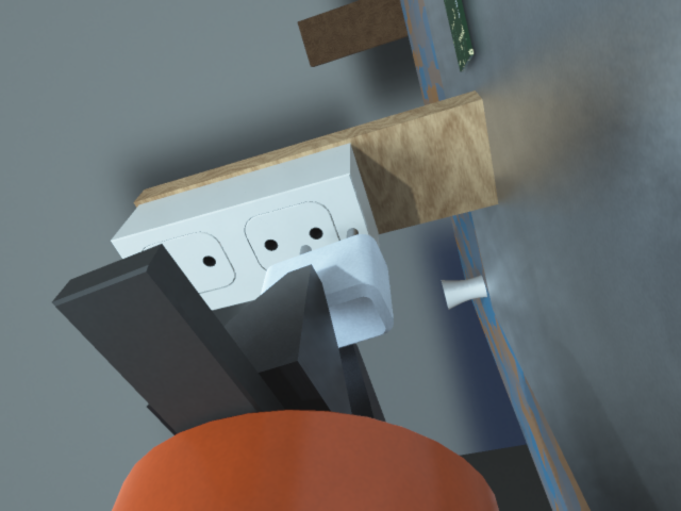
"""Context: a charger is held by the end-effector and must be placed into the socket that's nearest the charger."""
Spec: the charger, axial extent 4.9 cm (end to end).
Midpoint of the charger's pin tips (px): (329, 240)
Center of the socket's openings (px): (293, 239)
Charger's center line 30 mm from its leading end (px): (325, 290)
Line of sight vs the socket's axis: 32°
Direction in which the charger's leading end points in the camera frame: [0.02, -0.54, 0.84]
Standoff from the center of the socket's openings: 9.6 mm
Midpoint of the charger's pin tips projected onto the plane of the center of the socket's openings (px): (330, 227)
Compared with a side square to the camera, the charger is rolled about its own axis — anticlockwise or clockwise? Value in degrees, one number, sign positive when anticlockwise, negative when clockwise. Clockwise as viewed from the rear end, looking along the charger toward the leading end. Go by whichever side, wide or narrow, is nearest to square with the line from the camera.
28
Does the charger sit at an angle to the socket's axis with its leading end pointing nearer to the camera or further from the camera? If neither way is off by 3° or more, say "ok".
ok
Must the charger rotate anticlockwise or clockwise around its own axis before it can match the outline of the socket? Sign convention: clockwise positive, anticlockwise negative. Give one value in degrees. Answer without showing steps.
6
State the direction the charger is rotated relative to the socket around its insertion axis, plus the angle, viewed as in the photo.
counterclockwise, 6°
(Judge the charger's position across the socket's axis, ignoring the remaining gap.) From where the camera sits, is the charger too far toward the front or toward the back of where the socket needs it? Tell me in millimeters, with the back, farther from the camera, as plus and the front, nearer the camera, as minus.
-7.6 mm
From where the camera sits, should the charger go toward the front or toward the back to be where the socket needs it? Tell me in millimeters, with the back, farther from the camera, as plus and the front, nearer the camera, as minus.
+7.6 mm
